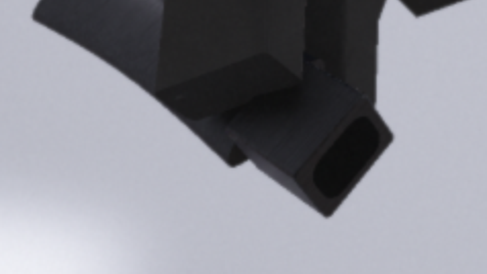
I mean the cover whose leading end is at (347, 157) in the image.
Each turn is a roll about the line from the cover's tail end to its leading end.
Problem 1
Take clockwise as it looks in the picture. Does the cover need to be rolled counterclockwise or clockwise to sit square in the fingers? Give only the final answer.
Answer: Counterclockwise
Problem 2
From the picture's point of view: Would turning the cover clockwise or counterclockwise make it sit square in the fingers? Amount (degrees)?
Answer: Counterclockwise, 10.1°
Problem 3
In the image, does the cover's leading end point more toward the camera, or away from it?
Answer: Toward
